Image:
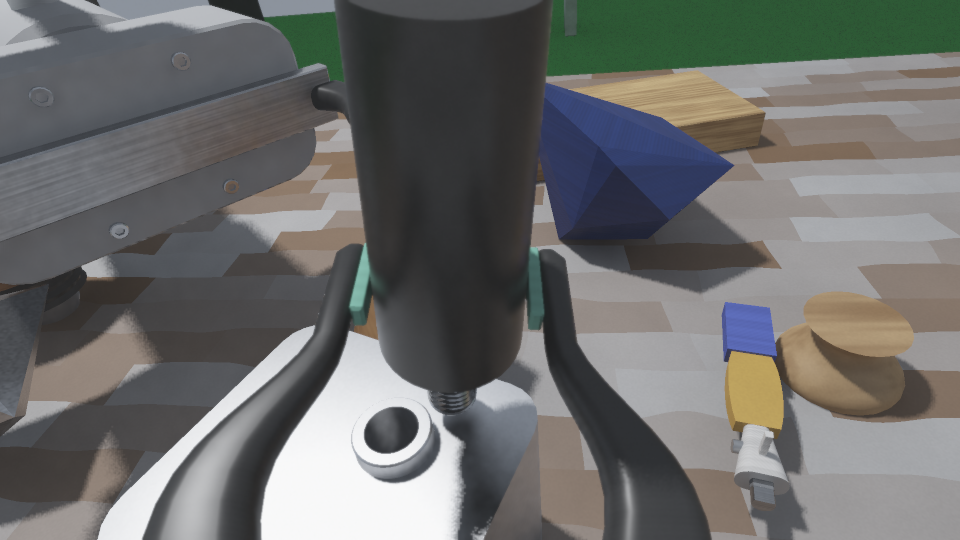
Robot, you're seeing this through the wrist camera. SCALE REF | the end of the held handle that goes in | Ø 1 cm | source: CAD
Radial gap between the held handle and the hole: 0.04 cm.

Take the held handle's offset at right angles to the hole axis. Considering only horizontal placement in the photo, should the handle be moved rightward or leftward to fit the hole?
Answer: It should be moved leftward.
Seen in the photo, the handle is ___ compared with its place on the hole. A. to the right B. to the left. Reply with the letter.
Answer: A
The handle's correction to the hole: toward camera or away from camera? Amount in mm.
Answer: Toward camera, 3.2 mm.
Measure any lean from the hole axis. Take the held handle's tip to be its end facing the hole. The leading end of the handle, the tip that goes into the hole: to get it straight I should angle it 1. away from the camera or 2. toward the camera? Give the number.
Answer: 2
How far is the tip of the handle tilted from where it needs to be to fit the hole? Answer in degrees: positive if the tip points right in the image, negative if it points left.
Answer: -4°
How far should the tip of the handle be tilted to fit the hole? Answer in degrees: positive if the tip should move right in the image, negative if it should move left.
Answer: +4°
